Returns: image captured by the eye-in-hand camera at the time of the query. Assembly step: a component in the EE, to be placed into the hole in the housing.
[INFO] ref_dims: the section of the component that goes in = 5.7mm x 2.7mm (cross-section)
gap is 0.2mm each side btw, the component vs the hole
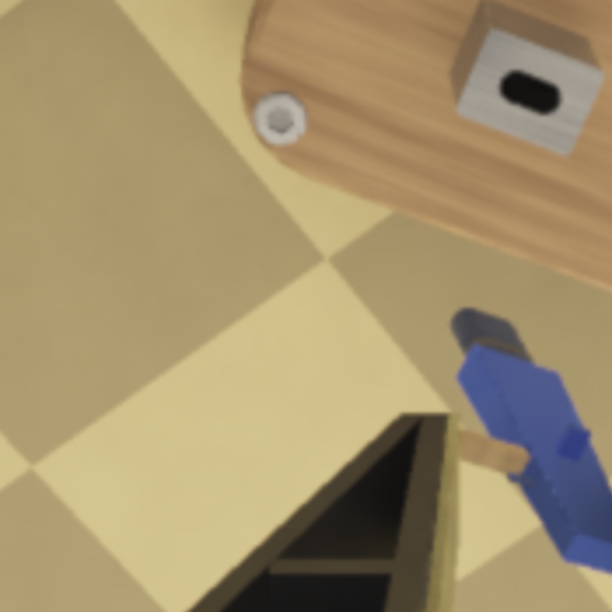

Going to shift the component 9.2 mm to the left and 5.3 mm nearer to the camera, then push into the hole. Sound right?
No. That move goes the wrong way. Tilt the component's rear end 8 deg to the left and 7 deg nearer to the camera, pivoting on its tip. Turn it 3 deg anticlockwise, as seen from its rear end. Move the component 9.2 mm to the right and 5.3 mm nearer to the camera. Then slide it straight in.
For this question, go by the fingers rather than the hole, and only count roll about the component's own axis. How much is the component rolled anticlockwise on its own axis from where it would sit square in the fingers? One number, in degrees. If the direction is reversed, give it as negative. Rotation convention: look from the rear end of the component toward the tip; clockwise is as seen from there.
-27
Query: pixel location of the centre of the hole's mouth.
(530, 92)
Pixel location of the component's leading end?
(482, 327)
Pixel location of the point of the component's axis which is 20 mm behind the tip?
(547, 452)
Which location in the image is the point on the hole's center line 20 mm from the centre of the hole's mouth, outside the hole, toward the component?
(551, 156)
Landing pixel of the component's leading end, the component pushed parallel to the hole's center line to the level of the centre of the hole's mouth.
(451, 166)
